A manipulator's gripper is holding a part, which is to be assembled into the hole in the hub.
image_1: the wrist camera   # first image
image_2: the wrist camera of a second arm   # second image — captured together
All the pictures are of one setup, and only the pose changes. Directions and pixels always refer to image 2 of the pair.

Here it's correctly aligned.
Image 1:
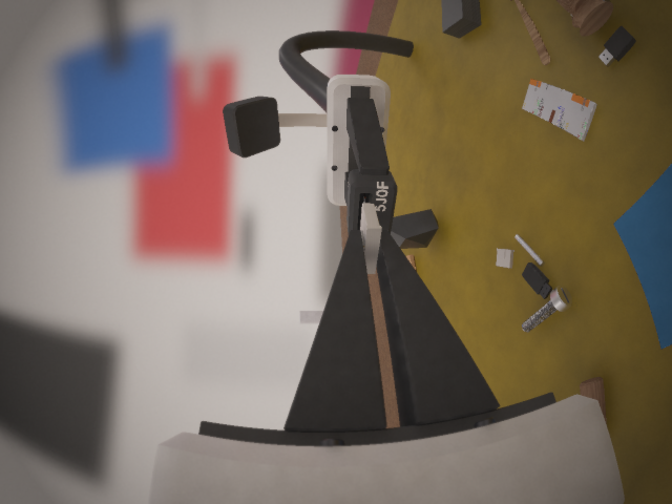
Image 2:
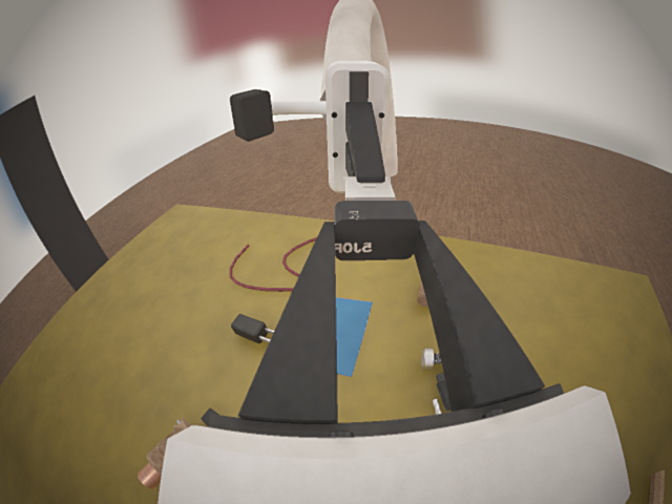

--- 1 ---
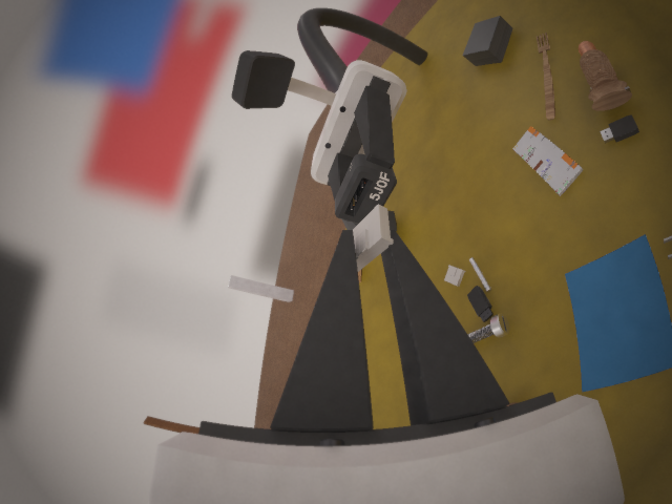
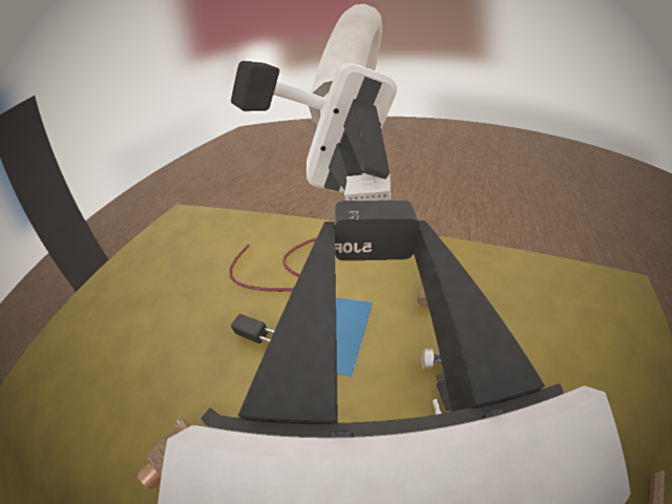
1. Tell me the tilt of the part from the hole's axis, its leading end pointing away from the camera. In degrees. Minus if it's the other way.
-2
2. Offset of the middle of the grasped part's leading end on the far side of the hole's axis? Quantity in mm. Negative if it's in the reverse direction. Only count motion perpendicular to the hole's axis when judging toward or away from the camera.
3.2
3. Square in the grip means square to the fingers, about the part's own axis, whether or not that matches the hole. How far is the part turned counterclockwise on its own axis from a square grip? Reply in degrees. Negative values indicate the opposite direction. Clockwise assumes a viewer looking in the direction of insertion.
-29

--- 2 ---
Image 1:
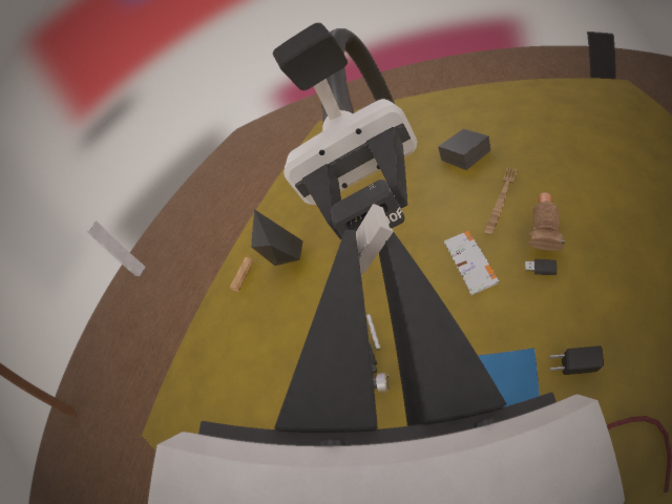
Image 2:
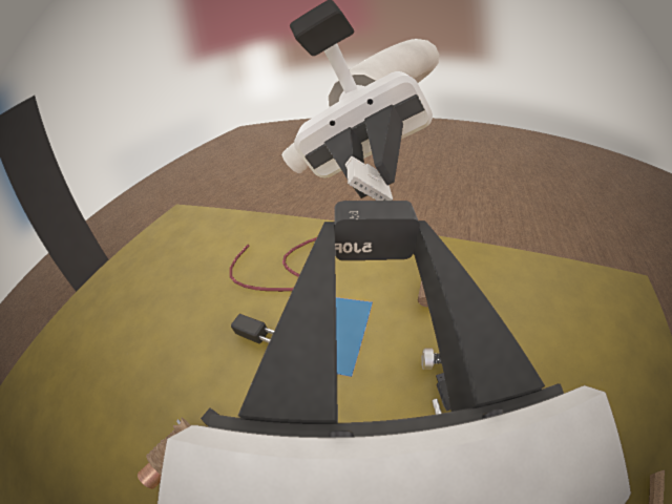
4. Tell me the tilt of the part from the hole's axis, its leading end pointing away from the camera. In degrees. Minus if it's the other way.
2
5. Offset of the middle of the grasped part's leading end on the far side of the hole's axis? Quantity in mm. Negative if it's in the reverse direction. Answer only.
-3.7
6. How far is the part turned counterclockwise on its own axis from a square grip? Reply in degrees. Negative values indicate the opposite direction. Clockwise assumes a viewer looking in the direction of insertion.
-24

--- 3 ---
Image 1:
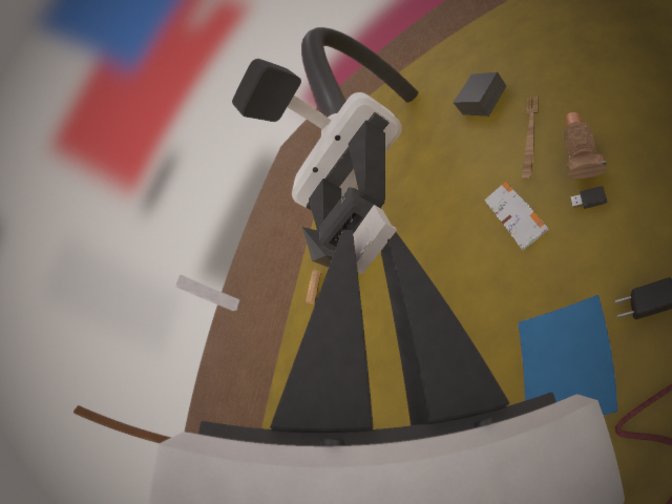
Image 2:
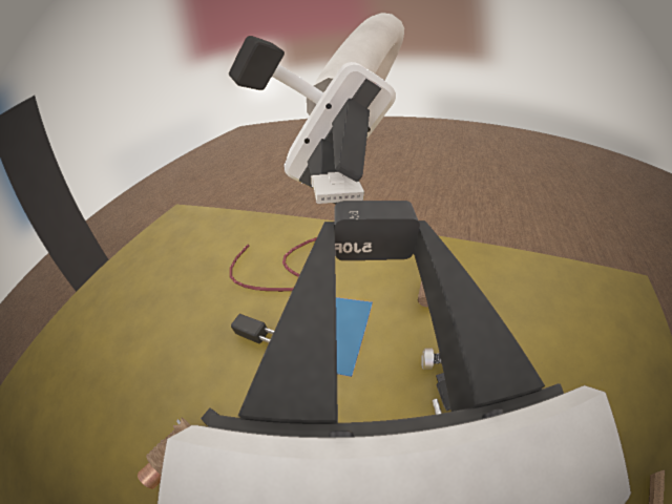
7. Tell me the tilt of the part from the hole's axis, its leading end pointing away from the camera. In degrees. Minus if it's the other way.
1
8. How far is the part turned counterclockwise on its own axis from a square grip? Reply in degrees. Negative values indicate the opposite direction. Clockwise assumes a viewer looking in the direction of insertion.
-31
